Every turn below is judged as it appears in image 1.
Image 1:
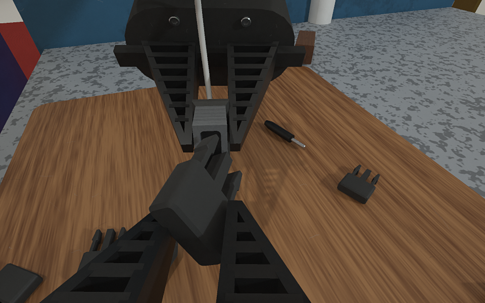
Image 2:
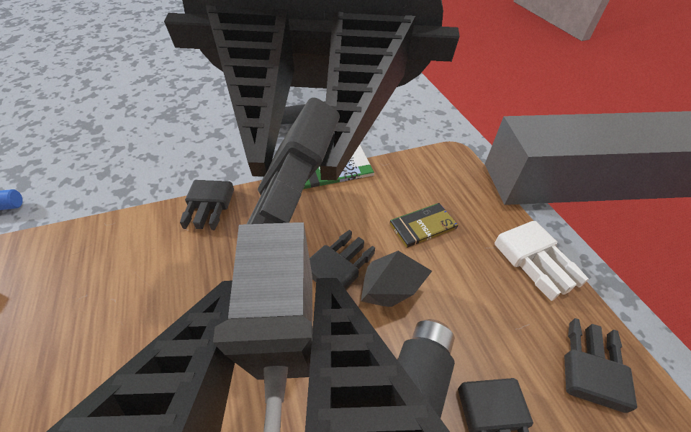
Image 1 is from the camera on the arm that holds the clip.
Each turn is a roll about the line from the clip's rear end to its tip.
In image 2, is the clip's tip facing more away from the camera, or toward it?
toward

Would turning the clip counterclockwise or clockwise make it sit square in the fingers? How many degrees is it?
clockwise, 29°
